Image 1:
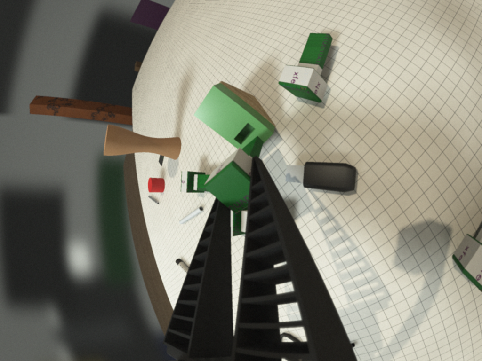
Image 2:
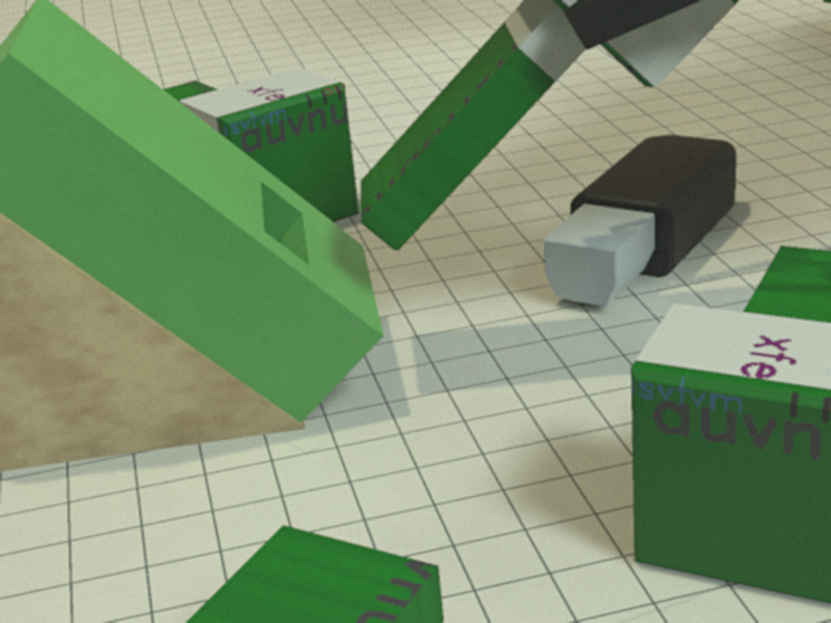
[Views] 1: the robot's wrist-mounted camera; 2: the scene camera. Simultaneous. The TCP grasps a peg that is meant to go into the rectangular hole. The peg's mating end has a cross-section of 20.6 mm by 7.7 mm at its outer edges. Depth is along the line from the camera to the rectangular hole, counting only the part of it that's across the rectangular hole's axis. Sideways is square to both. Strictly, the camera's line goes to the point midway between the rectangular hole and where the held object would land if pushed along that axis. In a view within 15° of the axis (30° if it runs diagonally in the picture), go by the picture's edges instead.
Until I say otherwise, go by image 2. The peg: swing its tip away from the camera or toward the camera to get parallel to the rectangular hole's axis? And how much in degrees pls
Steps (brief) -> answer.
If it were straight, the peg would be seen about 77° from end-on
It's seen about 77° from end-on
Its tail end leans 77 - 77 = 0°
Answer: 0°
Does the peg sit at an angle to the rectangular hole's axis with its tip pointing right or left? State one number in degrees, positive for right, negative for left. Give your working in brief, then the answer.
Tip at (376, 216)
30 mm back along its center line: (503, 78)
If it were straight, that would be at (503, 78)
The difference has a component of 0.5 px left
At about 6.43 px/mm, that's 0.5 / 6.43 = 0.1 mm
Its tail end leans asin(0.1 / 30) = 0° that way
Answer: 0
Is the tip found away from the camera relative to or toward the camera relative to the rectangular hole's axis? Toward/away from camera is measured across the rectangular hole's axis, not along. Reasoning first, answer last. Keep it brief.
Image 2: tip at (376, 216), rectangular hole at (284, 221)
Image 1: tip at (252, 145), rectangular hole at (244, 134)
Let g be the gap along the axis, d the offset away from image 2's camera, and s the offset to the right in image 2
s ≈ 10.4 mm
In image 2 it looks 10.5 mm out along the axis: 0.96 g + 0.26 d - 0.01 s = 10.5
In image 1 it looks 5.6 mm out along the axis: 0.42 g - 0.79 d + 0.45 s = 5.6
Solving: g = 9.9 mm, d = 4.1 mm
Answer: Away
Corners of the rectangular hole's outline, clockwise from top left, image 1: (247, 122), (255, 129), (241, 144), (233, 139)
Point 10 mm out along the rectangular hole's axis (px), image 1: (242, 138)
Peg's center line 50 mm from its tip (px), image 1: (238, 178)
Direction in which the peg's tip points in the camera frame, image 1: [0.23, -0.59, 0.78]
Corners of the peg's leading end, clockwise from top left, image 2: (360, 185), (390, 210), (393, 250), (361, 223)
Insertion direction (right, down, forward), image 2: [-0.67, 0.70, 0.25]
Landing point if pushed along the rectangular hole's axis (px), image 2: (336, 260)
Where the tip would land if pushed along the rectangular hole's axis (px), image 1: (254, 141)
